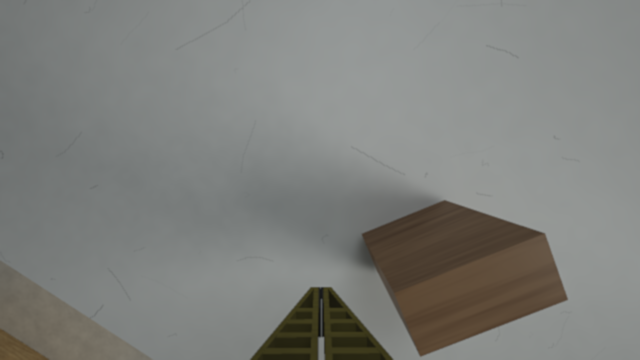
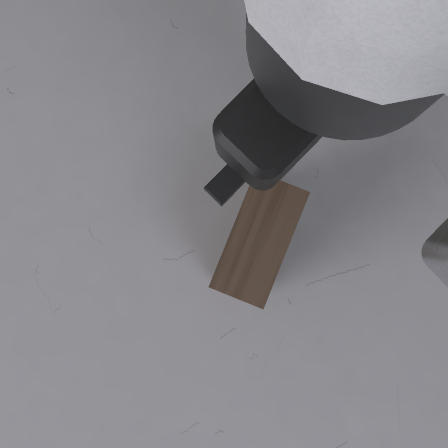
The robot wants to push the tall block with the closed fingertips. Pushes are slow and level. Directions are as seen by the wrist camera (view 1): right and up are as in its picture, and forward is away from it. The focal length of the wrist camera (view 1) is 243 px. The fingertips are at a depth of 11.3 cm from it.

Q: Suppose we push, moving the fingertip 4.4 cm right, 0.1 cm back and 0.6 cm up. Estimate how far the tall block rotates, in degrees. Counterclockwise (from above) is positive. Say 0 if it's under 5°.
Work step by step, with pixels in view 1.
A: The push goes from [321, 300] to [416, 287].
In view 1, it goes mostly right.
The center of mass is at [435, 257].
The push's line passes below the center of mass.
Pushing right, below the center of mass, turns it counterclockwise.
Answer: 21

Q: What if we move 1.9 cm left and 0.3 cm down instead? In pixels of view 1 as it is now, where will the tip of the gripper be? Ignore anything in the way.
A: [280, 307]

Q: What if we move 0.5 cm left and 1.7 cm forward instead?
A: [310, 285]

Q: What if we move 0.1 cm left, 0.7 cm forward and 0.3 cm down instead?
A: [318, 298]

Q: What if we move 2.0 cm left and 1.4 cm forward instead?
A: [282, 287]
